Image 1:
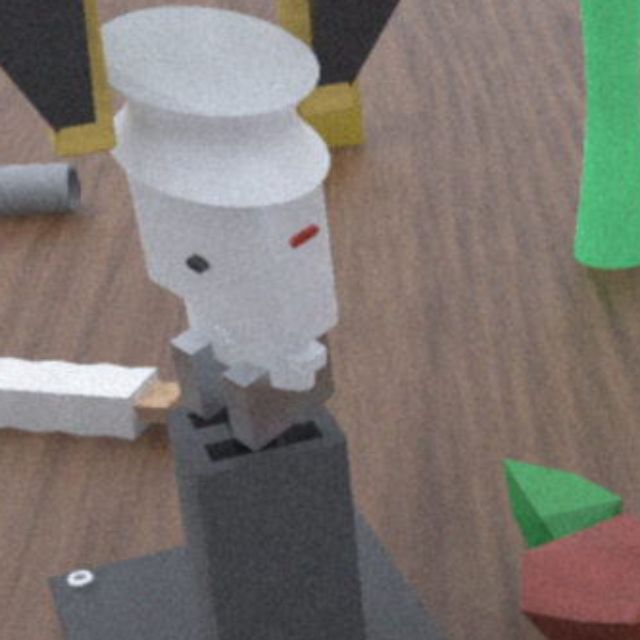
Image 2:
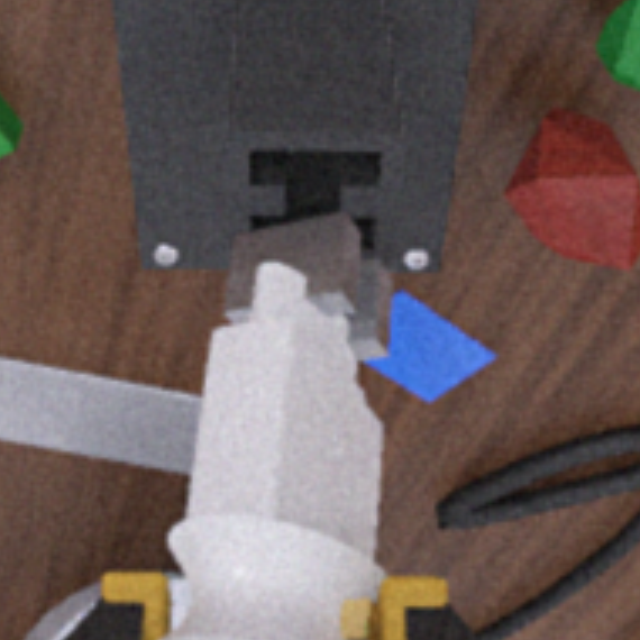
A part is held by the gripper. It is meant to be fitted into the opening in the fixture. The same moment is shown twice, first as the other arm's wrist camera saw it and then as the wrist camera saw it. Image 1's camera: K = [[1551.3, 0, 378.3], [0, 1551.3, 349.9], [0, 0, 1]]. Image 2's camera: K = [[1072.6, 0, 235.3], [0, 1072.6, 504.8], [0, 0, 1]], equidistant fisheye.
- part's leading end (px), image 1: [259, 401]
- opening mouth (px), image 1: [254, 425]
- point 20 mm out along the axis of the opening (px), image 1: [239, 305]
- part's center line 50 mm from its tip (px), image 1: [209, 111]
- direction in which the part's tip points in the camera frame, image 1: [0.08, 0.77, 0.63]
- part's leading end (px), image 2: [315, 255]
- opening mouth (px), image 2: [313, 201]
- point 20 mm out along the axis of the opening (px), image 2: [316, 302]
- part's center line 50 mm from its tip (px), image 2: [279, 613]
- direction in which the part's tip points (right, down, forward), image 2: [0.11, -0.92, 0.37]
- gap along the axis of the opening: 6 mm
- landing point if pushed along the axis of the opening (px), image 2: [314, 226]
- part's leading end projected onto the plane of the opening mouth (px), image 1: [263, 437]
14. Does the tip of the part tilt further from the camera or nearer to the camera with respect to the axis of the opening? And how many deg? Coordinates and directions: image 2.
nearer, 13.1 degrees
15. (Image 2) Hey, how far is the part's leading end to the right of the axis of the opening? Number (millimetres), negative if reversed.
0
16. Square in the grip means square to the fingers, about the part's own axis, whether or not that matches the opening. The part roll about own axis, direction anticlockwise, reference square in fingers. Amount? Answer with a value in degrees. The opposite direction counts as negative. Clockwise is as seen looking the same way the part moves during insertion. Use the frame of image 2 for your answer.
26.7
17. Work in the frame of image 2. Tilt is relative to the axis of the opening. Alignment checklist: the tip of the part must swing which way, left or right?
left
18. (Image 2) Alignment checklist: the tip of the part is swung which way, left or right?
right
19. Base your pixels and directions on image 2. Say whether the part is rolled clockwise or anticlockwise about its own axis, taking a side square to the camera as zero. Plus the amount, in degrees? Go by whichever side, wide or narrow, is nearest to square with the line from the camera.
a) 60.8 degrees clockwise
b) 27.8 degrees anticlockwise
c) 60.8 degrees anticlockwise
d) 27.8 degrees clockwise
b
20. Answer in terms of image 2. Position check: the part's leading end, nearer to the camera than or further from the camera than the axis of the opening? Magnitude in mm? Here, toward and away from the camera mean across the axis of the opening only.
further, 5 mm
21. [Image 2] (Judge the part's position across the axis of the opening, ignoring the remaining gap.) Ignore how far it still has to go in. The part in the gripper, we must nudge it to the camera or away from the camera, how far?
To the camera, 5 mm.
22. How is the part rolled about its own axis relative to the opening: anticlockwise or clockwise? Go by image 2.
anticlockwise
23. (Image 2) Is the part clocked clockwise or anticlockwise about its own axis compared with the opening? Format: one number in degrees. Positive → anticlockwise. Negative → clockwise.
26.1
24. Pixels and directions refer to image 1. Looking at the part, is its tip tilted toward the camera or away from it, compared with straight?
away
